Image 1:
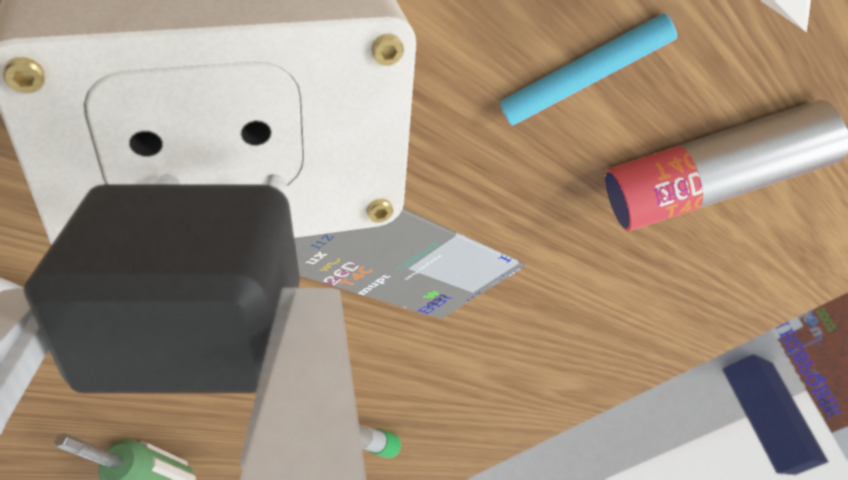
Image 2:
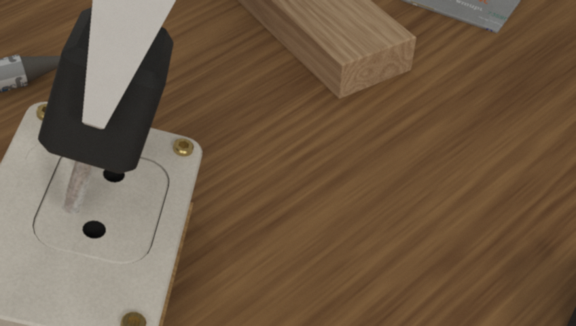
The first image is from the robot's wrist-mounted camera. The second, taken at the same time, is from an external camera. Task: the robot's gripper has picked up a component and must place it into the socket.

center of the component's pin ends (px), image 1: (222, 182)
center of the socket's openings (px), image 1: (202, 138)
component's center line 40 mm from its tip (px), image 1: (156, 340)
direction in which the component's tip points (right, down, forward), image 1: [0.00, -0.60, 0.80]
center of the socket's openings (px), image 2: (104, 201)
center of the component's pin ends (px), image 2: (77, 188)
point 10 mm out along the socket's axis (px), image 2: (108, 174)
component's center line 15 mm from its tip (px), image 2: (93, 137)
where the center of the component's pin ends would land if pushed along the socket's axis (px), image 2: (75, 201)
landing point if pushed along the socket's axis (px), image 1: (220, 166)
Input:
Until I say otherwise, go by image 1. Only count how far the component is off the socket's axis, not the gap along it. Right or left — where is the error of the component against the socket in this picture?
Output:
Right
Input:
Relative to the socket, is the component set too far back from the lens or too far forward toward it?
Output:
Too far back from the lens, 6.5 mm.
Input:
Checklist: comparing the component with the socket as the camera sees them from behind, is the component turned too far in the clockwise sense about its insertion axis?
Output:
No
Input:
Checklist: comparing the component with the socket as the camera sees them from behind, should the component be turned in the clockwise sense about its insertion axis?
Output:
Yes
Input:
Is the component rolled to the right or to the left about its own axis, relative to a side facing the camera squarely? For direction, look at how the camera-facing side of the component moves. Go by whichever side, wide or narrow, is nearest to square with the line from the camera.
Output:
left
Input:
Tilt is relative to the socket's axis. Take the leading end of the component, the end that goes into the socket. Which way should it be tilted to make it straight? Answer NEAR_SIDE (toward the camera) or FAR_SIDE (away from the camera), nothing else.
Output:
NEAR_SIDE
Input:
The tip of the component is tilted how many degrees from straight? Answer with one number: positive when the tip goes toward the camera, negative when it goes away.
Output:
-6°
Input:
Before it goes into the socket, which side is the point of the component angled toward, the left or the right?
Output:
It's angled toward the right.
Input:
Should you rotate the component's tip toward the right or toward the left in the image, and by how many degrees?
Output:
Toward the left, 17°
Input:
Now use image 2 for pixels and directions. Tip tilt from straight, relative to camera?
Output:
16° toward the camera.
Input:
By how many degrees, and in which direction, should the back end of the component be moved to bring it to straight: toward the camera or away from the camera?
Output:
16°, toward the camera
